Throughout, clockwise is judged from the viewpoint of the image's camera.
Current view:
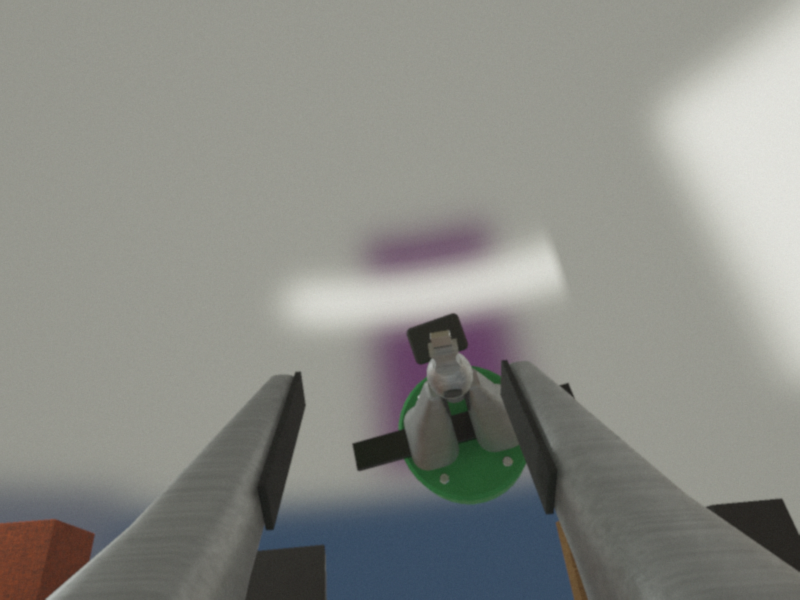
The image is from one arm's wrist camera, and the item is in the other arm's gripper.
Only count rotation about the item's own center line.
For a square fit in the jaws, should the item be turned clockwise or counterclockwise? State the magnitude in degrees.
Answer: counterclockwise, 7°
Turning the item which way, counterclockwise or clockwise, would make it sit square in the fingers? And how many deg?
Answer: counterclockwise, 7°
